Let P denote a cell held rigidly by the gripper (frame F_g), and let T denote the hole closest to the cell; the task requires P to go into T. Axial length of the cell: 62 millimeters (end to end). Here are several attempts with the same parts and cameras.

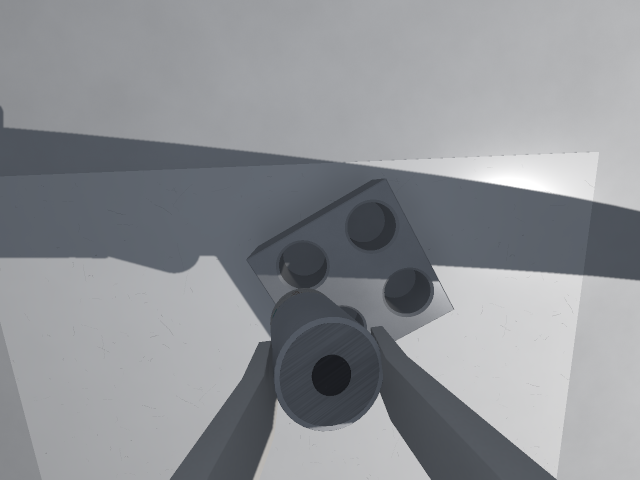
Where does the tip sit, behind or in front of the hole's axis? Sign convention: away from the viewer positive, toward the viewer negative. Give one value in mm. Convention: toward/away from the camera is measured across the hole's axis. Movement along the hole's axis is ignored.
7.2
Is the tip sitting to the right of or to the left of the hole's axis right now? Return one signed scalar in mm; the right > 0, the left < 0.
3.1
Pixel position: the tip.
(303, 321)

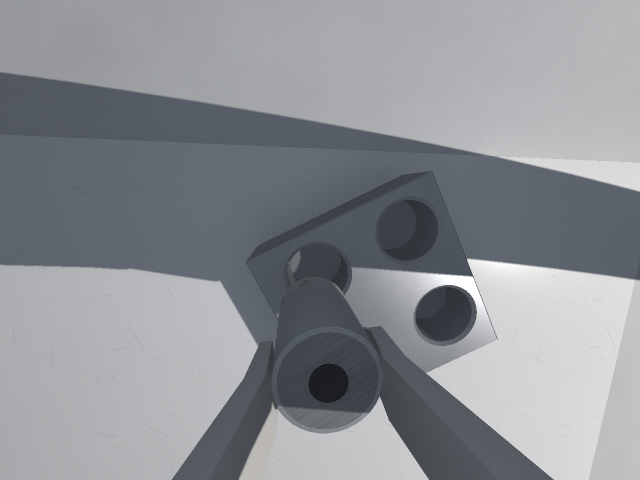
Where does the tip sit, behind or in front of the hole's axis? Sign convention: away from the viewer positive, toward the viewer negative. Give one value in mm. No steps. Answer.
8.8
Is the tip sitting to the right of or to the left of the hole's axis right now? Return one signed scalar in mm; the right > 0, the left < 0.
-4.9
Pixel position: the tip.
(313, 308)
